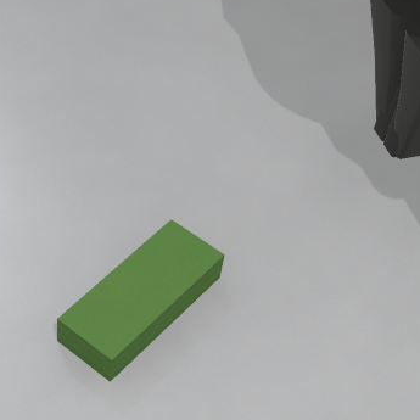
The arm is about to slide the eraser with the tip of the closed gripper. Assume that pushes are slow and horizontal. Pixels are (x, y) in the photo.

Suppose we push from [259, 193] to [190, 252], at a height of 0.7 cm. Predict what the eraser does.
It slides along with almost no turn.
